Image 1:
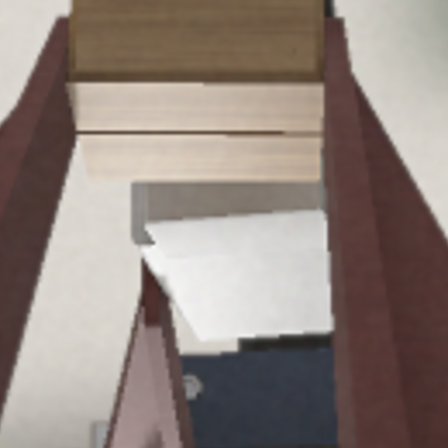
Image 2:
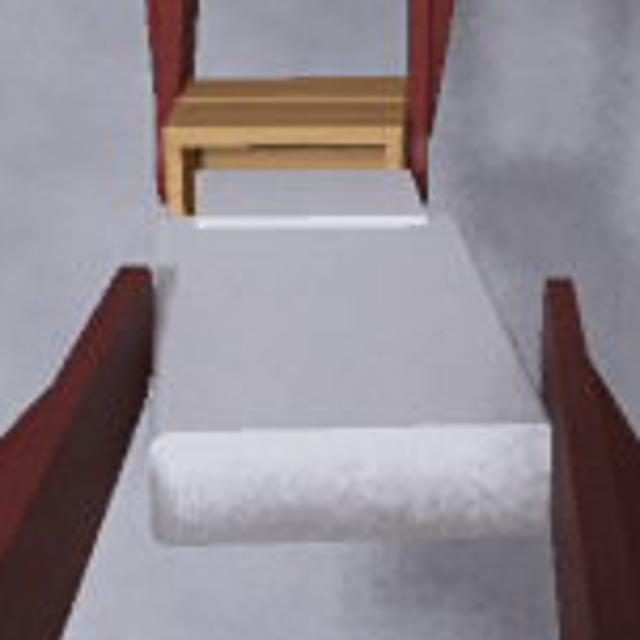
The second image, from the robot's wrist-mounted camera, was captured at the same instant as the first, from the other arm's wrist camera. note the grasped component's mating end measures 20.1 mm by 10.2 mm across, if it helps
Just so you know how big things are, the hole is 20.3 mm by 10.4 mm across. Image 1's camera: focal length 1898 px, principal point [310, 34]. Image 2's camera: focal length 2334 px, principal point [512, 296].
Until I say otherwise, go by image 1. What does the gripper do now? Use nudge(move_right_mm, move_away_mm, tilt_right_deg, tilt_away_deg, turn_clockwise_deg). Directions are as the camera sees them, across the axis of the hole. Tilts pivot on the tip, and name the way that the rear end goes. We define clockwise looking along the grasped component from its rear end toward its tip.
nudge(-2.4, 1.2, -8, -3, -2)
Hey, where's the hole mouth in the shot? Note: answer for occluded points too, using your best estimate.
[205, 120]
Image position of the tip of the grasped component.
[231, 173]
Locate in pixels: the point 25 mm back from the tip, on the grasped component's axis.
[263, 236]
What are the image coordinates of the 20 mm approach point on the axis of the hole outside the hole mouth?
[211, 190]
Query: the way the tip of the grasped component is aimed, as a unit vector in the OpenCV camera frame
[-0.12, -0.37, -0.92]
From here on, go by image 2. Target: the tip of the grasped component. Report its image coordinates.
[301, 218]
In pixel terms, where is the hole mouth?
[284, 195]
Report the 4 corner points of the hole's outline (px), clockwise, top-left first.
[180, 145], [385, 144], [387, 245], [184, 246]
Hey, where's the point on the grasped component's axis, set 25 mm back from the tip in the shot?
[321, 316]
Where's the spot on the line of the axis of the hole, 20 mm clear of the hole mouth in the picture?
[268, 252]
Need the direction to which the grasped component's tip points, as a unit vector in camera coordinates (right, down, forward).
[-0.15, -0.36, 0.92]
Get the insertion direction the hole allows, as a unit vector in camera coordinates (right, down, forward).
[-0.02, -0.30, 0.95]
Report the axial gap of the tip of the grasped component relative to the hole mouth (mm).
12 mm
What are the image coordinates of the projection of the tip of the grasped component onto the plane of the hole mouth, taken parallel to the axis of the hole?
[309, 185]
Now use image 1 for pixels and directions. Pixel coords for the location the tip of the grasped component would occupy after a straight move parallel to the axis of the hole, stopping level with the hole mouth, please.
[229, 129]
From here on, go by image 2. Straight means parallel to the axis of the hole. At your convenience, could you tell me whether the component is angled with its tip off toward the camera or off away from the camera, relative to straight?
Toward
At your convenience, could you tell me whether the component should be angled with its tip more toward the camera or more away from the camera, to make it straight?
Away
